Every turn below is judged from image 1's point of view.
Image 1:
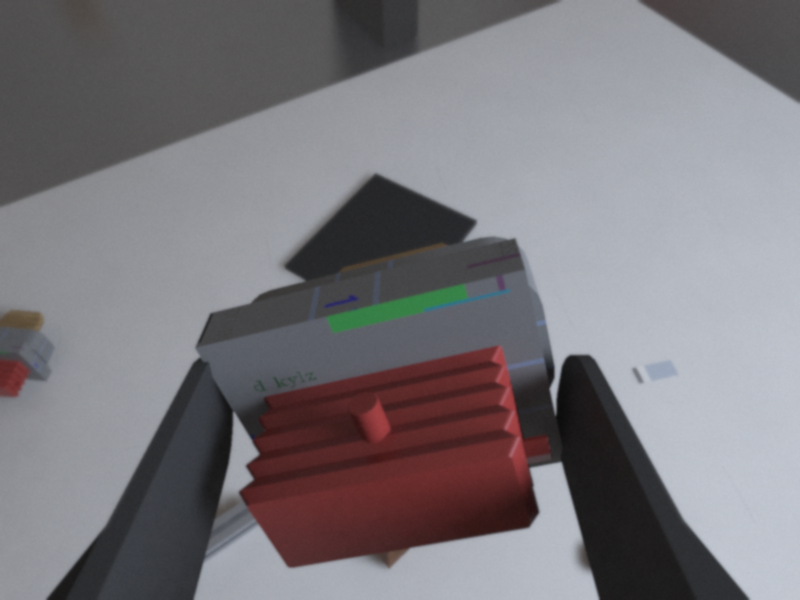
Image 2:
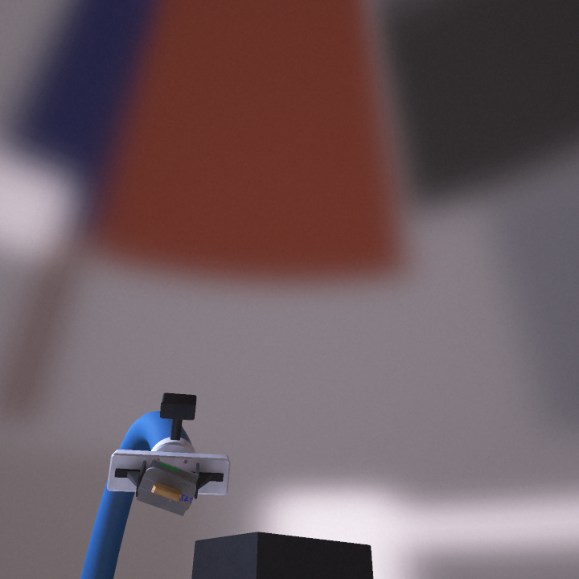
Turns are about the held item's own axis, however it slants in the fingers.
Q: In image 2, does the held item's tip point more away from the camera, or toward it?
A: Toward
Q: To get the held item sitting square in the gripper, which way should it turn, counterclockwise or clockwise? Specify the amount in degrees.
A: Clockwise, 16°
